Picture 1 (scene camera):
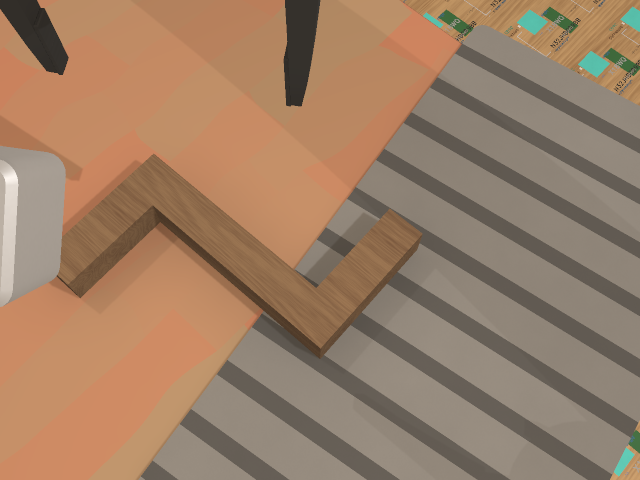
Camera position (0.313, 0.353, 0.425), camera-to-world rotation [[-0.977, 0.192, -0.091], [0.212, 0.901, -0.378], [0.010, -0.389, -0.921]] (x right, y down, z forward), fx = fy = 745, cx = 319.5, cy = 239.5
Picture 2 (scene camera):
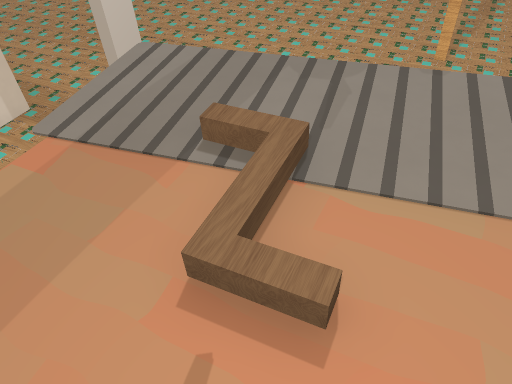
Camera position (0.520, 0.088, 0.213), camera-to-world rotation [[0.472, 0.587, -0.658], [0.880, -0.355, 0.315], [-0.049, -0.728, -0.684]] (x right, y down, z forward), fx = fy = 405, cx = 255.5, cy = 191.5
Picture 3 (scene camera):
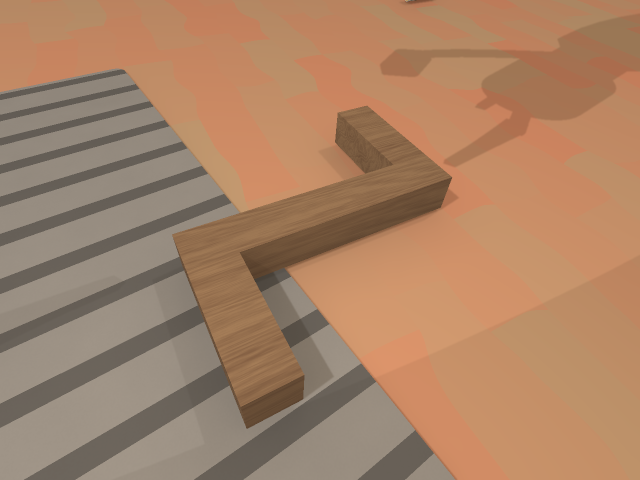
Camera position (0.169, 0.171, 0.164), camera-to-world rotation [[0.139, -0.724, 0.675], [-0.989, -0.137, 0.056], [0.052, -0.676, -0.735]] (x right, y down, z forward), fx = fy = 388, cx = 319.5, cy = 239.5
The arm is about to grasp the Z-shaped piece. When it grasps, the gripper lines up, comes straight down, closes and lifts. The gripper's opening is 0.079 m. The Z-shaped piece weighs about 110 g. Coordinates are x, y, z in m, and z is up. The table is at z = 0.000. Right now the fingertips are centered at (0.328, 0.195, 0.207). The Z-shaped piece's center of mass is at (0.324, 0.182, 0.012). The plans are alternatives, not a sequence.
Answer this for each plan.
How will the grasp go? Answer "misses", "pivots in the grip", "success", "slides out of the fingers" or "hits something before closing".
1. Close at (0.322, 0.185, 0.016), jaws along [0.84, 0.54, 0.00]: success
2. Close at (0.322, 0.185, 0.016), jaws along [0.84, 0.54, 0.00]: success
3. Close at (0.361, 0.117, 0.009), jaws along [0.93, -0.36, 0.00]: slides out of the fingers
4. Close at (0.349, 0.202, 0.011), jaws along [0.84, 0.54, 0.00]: hits something before closing
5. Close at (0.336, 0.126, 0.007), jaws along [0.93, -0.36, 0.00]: slides out of the fingers
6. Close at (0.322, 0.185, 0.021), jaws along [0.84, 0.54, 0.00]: success
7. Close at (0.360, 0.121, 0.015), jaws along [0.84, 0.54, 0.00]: hits something before closing
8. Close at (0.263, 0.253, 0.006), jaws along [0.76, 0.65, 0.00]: misses
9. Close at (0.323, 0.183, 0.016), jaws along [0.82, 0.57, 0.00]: success
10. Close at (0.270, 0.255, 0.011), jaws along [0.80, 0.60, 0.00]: misses
